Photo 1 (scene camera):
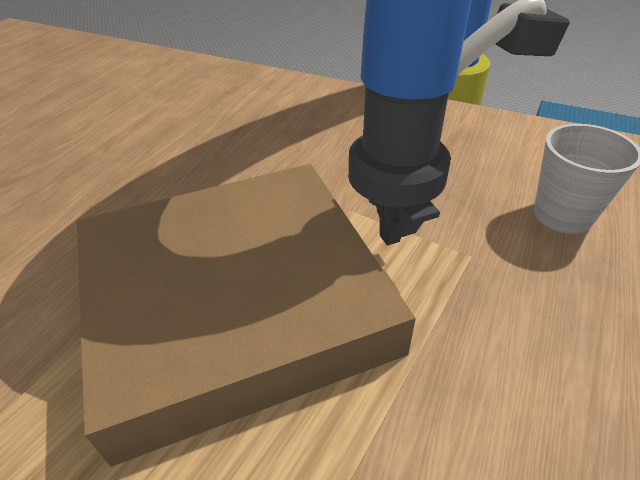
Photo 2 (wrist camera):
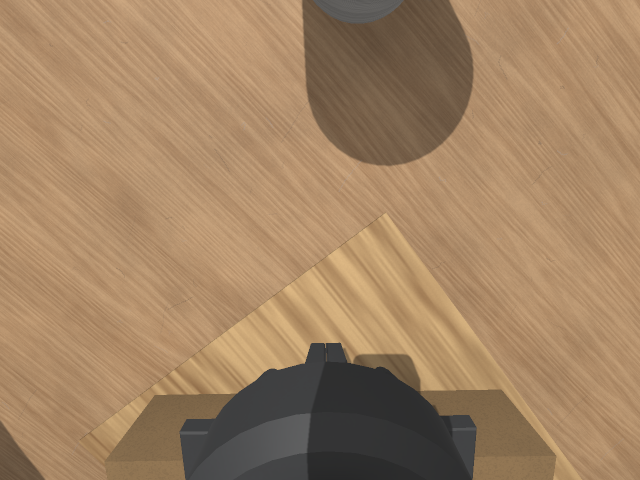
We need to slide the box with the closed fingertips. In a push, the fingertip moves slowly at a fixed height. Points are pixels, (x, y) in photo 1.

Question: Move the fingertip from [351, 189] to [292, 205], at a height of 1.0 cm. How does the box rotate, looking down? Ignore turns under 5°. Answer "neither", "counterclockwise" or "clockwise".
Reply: counterclockwise
